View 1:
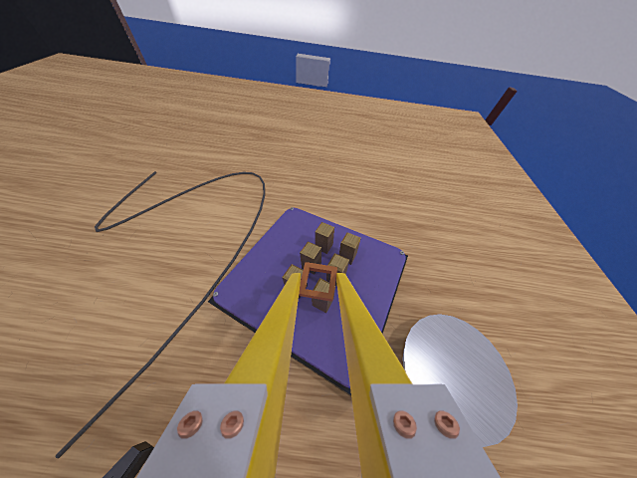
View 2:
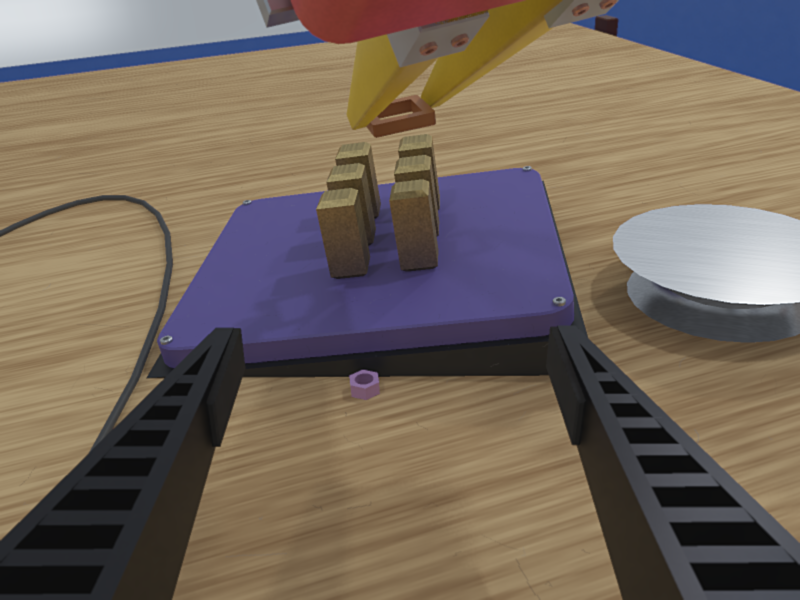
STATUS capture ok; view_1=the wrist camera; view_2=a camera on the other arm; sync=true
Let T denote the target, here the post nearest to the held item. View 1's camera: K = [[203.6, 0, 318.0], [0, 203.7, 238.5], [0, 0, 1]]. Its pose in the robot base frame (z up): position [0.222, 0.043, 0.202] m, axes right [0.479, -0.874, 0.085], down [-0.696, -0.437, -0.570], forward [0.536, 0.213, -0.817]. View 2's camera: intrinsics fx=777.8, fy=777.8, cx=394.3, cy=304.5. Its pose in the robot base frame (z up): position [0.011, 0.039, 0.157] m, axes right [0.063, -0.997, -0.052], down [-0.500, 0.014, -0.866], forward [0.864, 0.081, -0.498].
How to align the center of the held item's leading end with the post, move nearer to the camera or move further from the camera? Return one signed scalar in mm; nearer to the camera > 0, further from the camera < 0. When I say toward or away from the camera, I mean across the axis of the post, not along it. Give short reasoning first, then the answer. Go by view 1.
View 1: leading end at (318, 282), post at (323, 288)
View 2: leading end at (397, 122), post at (408, 185)
Let g be the gap along the axis, d the offset away from view 1's camera, and s the offset to the right in view 1
s ≈ -3.8 mm
In view 1 it looks 3.3 mm out along the axis: 0.41 g + 0.91 d + 0.03 s = 3.3
In view 2 it looks 22.0 mm out along the axis: 0.94 g + 0.33 d + 0.13 s = 22.0
Solving: g = 26.9 mm, d = -8.4 mm
Answer: -8.4
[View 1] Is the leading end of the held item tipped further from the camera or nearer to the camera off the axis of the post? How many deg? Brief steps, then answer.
If it were straight, the held item would be seen about 26° from end-on
It's seen about 23° from end-on
Its tail end leans 26 - 23 = 3° nearer to the camera, so its leading end points further from the camera
Answer: further, 3 degrees
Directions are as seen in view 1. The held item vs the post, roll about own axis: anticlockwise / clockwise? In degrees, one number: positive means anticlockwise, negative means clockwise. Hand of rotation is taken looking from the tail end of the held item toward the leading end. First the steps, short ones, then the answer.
Across its leading end, its midline runs from (302, 279) to (335, 285)
Matched to the post, that would run from (304, 275) to (333, 290)
So it's rolled about 19° anticlockwise
Answer: 19
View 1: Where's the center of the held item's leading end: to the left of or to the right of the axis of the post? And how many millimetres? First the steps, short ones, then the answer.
Leading end at (318, 282), post at (323, 288)
Gap along the axis ≈ 27.0 mm
Pushed straight on, it lands at (318, 298)
Its miss has a component of 4.9 px to the left
Scale that way ≈ 1.31 px/mm
Offset = 4.9 / 1.31 = 3.7 mm
Answer: left, 3.7 mm
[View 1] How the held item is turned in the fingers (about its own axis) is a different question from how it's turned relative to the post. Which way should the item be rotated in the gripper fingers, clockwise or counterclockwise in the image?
Counterclockwise
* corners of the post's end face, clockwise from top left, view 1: (320, 279), (332, 285), (326, 296), (314, 290)
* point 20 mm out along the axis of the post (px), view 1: (324, 275)
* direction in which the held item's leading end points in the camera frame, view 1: [0.00, 0.57, 0.82]
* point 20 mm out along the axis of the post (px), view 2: (400, 133)
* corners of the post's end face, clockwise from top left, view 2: (395, 182), (423, 179), (422, 189), (394, 192)
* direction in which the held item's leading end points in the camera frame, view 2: [0.13, 0.84, 0.53]
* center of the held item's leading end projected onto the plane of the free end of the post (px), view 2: (408, 195)
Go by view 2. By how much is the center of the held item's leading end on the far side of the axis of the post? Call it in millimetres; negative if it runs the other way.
-9.2
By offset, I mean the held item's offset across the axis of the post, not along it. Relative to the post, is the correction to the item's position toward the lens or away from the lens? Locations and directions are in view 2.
Away from the lens
